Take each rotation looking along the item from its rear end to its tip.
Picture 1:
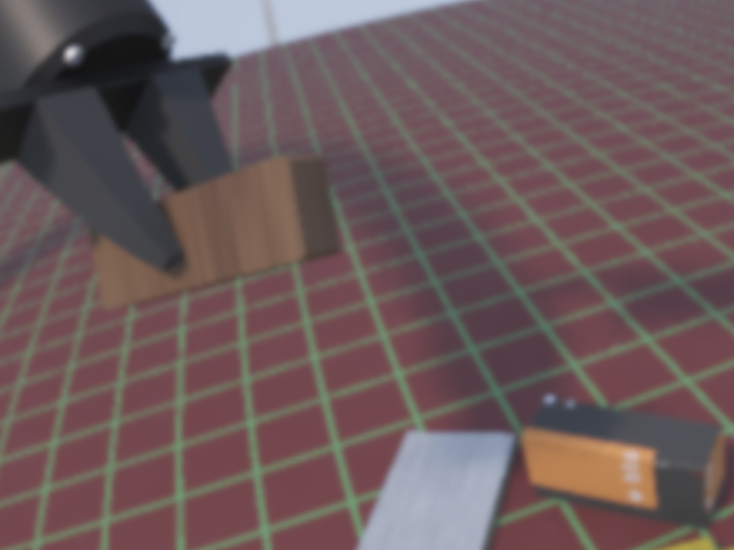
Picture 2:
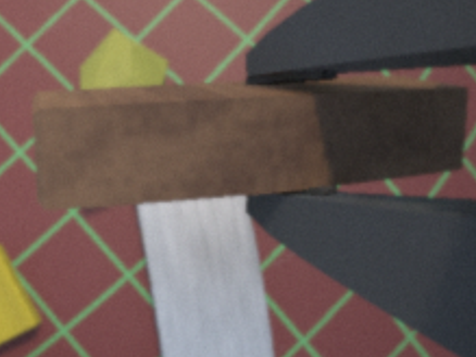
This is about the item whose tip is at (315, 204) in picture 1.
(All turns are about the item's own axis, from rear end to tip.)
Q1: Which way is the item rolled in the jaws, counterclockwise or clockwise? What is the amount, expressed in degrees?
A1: 11° counterclockwise
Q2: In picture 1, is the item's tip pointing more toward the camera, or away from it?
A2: Toward
